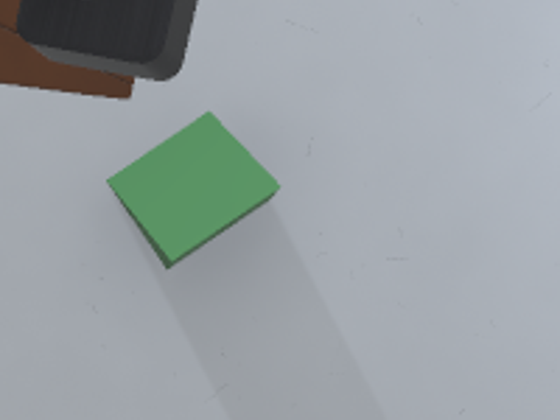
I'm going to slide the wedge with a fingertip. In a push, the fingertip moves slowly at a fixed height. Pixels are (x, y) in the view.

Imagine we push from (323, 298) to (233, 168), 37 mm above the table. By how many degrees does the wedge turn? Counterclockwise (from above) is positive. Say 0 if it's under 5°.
46

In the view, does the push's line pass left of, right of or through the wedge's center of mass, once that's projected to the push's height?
Right of it

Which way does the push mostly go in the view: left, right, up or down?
up
